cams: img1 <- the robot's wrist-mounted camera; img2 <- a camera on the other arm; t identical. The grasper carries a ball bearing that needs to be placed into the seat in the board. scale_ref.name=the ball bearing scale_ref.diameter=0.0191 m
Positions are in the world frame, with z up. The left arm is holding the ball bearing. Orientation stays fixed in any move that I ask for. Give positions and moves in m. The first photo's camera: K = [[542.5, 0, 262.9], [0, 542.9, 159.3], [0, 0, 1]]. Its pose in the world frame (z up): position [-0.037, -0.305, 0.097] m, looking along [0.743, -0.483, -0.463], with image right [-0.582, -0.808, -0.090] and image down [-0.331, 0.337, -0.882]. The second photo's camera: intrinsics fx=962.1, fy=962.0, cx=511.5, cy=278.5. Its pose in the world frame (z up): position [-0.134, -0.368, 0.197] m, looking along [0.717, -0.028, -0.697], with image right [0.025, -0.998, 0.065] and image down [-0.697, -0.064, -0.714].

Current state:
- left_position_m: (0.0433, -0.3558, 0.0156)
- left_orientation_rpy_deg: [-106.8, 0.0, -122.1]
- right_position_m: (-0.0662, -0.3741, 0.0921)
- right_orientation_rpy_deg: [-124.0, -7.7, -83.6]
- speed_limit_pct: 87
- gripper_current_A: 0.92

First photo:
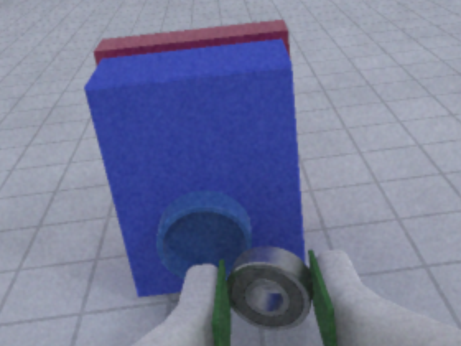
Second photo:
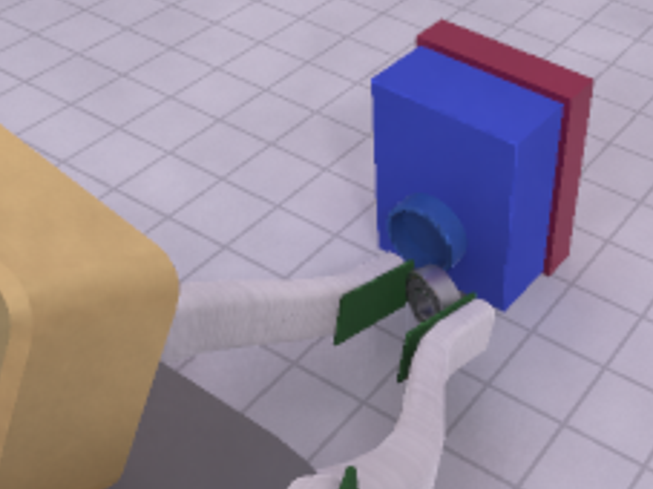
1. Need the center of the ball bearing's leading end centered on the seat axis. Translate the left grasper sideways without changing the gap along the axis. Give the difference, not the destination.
(0.0077, 0.0127, 0.0049)
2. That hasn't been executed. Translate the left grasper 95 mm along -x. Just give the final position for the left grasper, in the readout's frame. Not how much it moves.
(-0.0517, -0.3558, 0.0156)
